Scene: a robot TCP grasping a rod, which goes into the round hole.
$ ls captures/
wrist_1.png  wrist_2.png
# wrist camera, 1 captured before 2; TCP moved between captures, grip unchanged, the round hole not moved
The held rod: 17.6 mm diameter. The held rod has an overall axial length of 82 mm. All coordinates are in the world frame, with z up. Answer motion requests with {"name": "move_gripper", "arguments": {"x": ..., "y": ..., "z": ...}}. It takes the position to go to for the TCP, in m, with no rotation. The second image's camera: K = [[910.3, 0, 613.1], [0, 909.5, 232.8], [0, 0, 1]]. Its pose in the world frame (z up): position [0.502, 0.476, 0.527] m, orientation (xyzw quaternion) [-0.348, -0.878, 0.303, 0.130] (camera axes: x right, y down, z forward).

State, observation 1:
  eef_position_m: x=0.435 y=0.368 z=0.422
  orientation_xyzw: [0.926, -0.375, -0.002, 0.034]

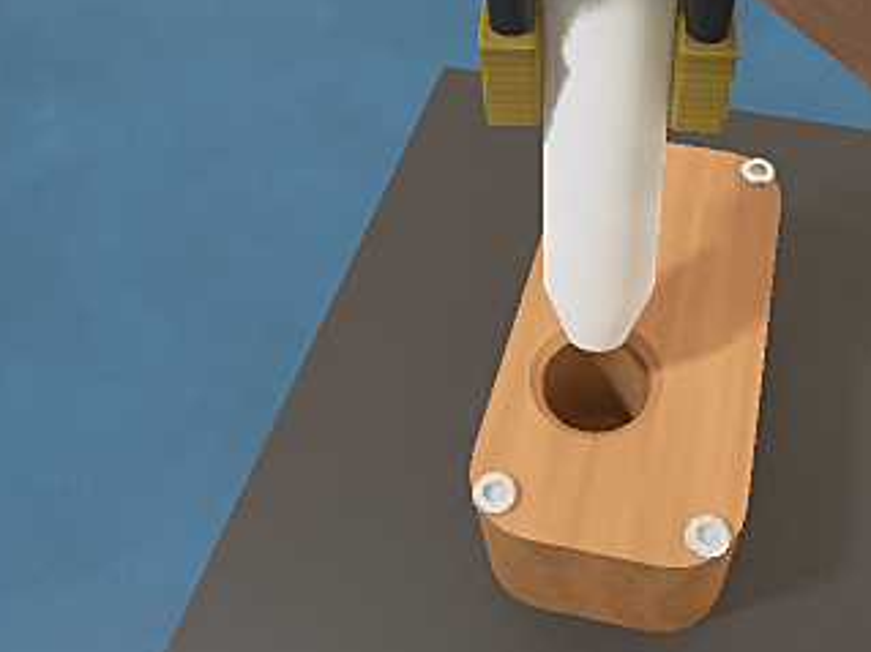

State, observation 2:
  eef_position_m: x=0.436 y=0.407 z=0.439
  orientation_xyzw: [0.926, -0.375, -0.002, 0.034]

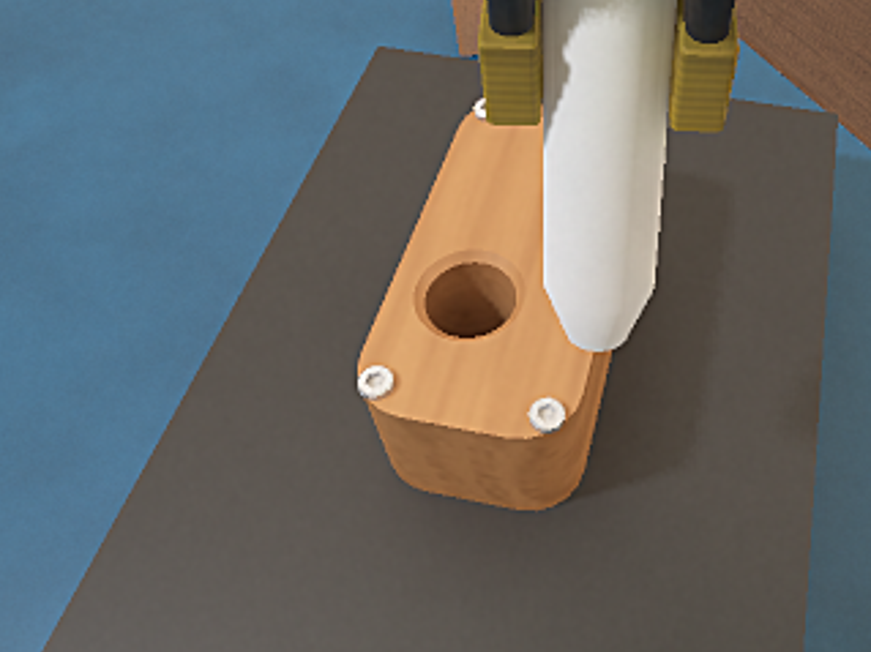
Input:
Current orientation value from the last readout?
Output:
[0.926, -0.375, -0.002, 0.034]

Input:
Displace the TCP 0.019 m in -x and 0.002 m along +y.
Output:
{"name": "move_gripper", "arguments": {"x": 0.417, "y": 0.409, "z": 0.439}}
